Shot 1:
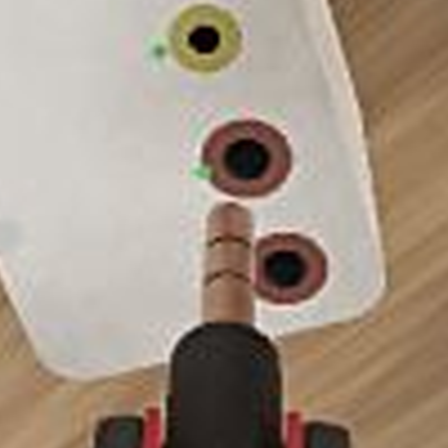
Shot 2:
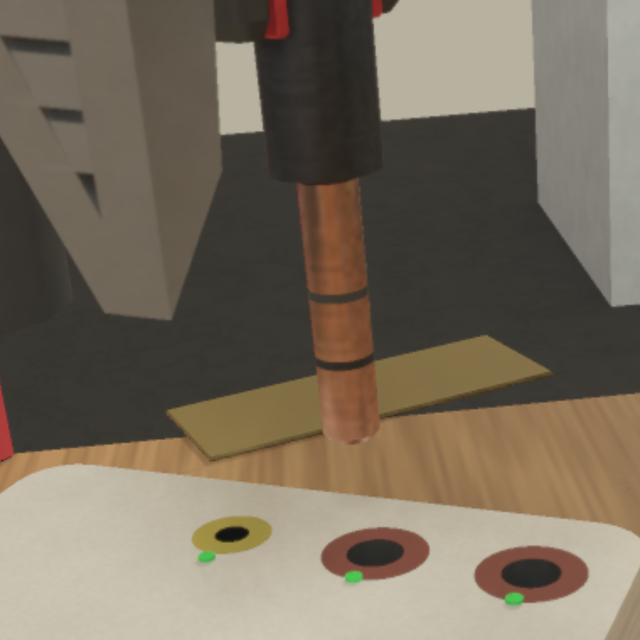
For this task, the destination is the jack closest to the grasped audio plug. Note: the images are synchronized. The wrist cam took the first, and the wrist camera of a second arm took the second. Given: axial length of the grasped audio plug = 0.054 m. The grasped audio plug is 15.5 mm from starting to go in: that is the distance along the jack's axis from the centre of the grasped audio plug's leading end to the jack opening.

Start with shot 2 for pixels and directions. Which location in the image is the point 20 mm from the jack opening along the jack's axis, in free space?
(361, 393)
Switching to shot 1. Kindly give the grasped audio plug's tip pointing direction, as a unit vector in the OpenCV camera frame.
[0.05, -0.50, 0.86]
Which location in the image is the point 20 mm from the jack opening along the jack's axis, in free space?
(245, 238)
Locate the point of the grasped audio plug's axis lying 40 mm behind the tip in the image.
(223, 427)
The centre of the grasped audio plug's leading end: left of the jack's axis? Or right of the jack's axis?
left
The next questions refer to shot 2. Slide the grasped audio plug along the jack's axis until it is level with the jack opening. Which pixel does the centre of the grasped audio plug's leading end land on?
(363, 559)
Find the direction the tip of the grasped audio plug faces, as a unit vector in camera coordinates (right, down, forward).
[0.07, 0.92, 0.39]
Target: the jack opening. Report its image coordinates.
(375, 553)
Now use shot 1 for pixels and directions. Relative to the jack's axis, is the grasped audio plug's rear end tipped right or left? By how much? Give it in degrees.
0°
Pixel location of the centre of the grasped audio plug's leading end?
(230, 218)
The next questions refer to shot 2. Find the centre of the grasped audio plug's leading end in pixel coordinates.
(352, 436)
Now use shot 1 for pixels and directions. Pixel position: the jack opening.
(246, 159)
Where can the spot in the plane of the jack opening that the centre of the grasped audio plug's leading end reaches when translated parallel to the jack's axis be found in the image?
(232, 159)
